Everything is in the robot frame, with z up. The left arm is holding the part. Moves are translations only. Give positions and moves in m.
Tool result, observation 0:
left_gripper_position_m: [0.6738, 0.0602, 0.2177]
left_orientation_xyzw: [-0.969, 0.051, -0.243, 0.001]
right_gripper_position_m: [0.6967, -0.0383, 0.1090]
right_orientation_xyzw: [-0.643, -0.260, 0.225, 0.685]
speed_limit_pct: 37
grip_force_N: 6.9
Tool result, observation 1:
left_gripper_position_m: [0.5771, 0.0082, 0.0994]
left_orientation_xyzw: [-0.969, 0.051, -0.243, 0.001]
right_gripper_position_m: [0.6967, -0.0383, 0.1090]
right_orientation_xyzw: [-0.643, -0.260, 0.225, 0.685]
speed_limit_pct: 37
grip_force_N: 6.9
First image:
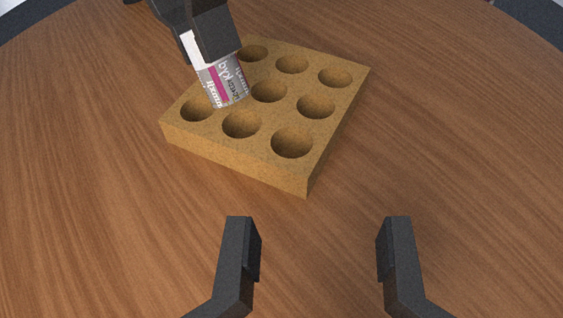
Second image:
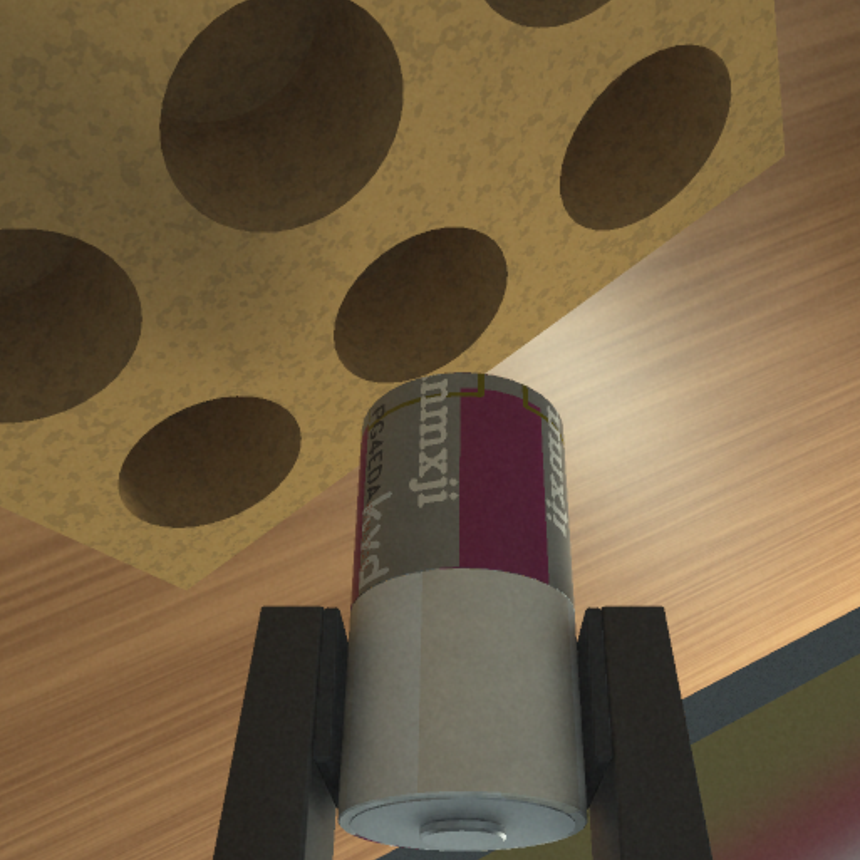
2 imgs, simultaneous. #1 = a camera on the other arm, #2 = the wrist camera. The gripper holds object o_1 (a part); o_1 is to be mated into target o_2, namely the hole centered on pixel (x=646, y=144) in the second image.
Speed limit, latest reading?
37%
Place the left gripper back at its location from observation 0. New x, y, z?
[0.6738, 0.0602, 0.2177]
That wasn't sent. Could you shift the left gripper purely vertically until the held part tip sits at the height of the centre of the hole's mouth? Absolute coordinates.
[0.5771, 0.0082, 0.0789]
